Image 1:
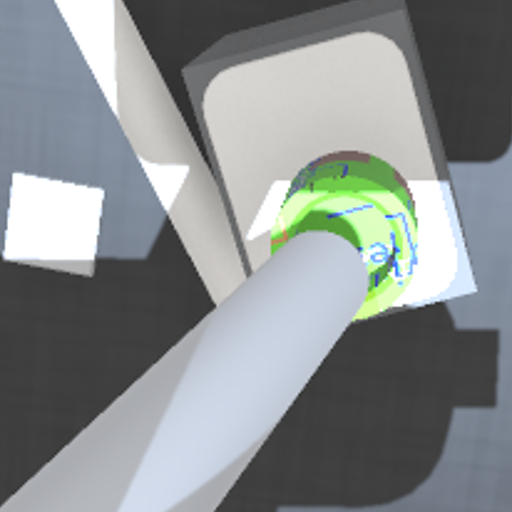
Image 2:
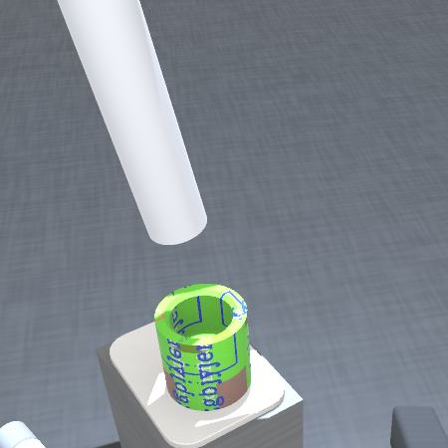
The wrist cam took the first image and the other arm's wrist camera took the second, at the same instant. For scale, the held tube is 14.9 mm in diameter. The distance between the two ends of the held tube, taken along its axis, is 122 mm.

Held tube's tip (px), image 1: (320, 279)
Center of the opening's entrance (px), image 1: (344, 249)
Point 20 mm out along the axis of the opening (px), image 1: (340, 278)
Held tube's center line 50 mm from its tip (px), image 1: (228, 382)
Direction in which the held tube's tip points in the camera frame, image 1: [0.15, -0.31, 0.94]
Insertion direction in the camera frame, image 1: [-0.02, -0.31, 0.95]
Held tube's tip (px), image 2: (177, 225)
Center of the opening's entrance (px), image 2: (200, 313)
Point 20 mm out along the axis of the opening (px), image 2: (193, 254)
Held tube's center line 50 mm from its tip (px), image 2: (108, 28)
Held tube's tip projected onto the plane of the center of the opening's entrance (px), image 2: (189, 310)
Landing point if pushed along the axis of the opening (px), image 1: (328, 237)
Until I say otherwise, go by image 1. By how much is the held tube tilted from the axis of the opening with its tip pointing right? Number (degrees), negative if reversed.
+10
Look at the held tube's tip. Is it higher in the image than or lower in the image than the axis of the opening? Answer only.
Higher
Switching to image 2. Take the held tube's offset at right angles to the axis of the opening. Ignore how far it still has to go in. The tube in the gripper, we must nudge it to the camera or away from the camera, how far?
To the camera, 1.5 mm.
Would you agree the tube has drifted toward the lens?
No
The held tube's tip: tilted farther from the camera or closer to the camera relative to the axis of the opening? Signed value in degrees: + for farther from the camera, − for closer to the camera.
+1
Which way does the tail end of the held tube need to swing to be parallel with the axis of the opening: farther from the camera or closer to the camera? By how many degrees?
Farther, 1°
